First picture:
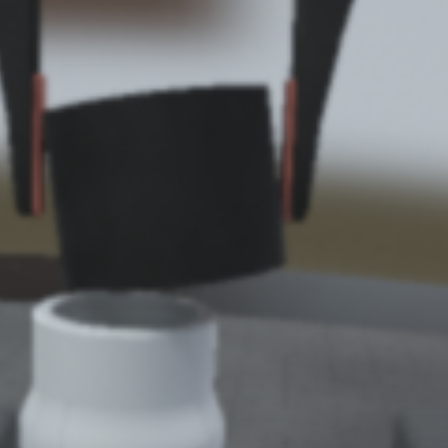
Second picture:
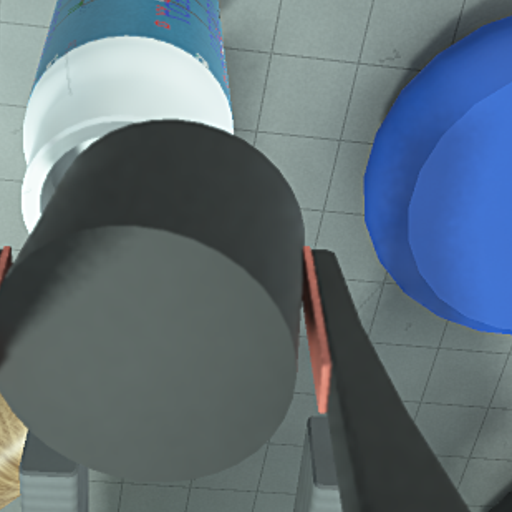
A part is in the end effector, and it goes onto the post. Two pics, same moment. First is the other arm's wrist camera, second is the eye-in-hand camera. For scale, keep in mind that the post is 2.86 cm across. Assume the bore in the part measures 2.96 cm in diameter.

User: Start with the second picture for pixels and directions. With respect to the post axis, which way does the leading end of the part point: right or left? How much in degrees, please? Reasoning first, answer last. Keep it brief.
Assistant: Leading end at (177, 234)
20 mm back along its center line: (150, 323)
If it were straight, that would be at (178, 334)
The difference has a component of 28.6 px left
At about 8.66 px/mm, that's 28.6 / 8.66 = 3.3 mm
Its back end leans asin(3.3 / 20) = 9° that way, so its leading end points right
So: right, 9 degrees

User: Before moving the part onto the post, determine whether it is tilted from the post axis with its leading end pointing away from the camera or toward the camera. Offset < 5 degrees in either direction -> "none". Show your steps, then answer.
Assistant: If it were straight, the part would be seen about 35° from end-on
It's seen about 32° from end-on
Its back end leans 35 - 32 = 3° toward the camera, so its leading end points away from the camera
So: none

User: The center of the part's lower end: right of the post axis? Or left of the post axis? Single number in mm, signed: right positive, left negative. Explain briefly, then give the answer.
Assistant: Leading end at (177, 234), post at (124, 207)
Gap along the axis ≈ 6.2 mm
Pushed straight on, it lands at (177, 209)
Its miss has a component of 53.1 px right
Scale that way ≈ 7.17 px/mm
Offset = 53.1 / 7.17 = 7.4 mm
So: 7.4

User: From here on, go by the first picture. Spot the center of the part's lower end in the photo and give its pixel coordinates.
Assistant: (175, 273)

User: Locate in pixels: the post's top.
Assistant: (125, 309)

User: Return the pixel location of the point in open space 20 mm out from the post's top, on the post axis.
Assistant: (130, 181)

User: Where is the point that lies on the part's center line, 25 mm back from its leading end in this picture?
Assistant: (156, 111)

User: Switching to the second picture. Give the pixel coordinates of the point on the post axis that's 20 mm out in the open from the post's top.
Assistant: (117, 299)

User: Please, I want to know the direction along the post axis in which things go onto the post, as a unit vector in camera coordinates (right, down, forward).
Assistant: [-0.04, -0.49, 0.87]

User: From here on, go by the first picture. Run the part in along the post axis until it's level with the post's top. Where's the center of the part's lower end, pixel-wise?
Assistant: (173, 312)
